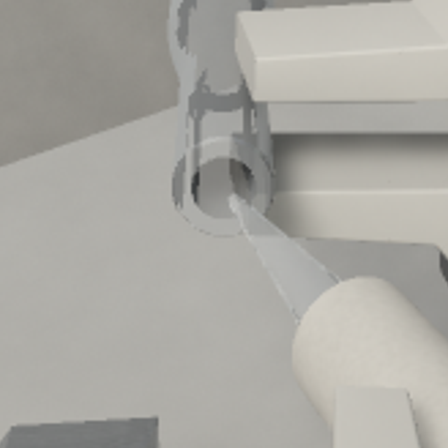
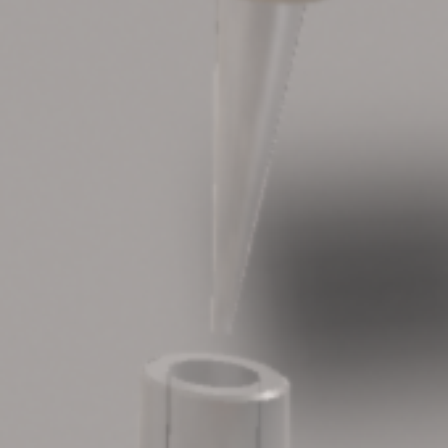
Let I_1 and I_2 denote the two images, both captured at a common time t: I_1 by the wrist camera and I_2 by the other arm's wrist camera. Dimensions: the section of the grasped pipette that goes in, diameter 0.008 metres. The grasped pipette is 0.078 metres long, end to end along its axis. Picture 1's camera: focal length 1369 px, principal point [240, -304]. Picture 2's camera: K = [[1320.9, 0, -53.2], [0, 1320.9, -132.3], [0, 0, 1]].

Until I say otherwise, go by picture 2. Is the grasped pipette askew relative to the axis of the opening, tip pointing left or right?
Left

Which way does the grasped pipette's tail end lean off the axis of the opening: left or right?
Right

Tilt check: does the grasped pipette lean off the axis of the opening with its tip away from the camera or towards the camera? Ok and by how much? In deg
19° away

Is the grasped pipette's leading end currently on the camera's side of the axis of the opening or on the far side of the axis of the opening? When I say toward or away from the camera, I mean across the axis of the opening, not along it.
Camera's side

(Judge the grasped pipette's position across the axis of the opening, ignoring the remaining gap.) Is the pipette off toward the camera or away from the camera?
toward the camera

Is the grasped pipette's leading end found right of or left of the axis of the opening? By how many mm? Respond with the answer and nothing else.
0.6 mm right
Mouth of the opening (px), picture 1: [223, 188]
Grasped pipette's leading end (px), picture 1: [233, 199]
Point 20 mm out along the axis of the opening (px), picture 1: [223, 263]
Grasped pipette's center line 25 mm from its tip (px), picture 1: [312, 293]
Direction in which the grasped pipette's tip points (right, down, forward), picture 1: [-0.36, -0.07, 0.93]
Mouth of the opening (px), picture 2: [213, 373]
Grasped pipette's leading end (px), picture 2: [221, 331]
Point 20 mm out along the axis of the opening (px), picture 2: [216, 156]
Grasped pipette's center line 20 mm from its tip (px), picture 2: [244, 136]
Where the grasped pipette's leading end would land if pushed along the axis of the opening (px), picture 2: [220, 377]
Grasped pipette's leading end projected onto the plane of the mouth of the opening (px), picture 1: [233, 185]
